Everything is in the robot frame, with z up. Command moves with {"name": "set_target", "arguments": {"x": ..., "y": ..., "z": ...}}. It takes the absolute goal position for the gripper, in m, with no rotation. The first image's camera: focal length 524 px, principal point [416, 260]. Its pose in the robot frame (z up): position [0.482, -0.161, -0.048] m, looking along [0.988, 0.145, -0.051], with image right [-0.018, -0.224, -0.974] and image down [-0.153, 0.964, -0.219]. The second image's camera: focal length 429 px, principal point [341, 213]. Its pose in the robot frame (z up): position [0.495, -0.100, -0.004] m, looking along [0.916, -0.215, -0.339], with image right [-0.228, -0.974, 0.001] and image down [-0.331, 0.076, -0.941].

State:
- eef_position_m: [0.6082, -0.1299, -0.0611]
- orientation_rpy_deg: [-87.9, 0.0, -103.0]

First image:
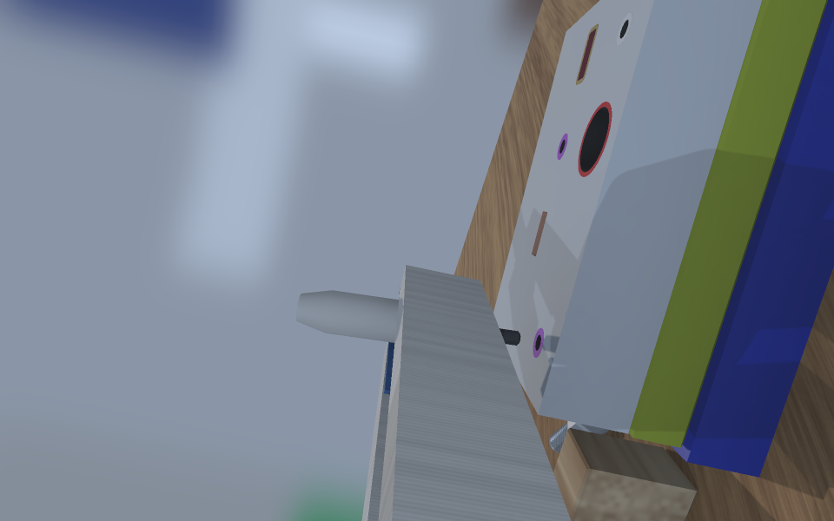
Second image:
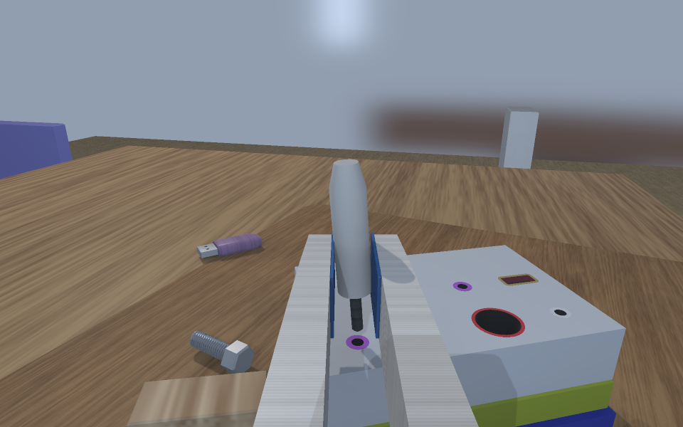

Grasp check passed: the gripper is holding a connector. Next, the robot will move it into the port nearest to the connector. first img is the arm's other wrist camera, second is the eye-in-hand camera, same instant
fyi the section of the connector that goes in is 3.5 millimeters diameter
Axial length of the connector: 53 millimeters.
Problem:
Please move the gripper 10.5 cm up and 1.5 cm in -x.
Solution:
{"name": "set_target", "arguments": {"x": 0.5932, "y": -0.1299, "z": 0.0439}}

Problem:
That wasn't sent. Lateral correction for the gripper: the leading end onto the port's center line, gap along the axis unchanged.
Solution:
{"name": "set_target", "arguments": {"x": 0.6081, "y": -0.1299, "z": -0.0611}}

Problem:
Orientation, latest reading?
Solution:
[-87.9, 0.0, -103.0]
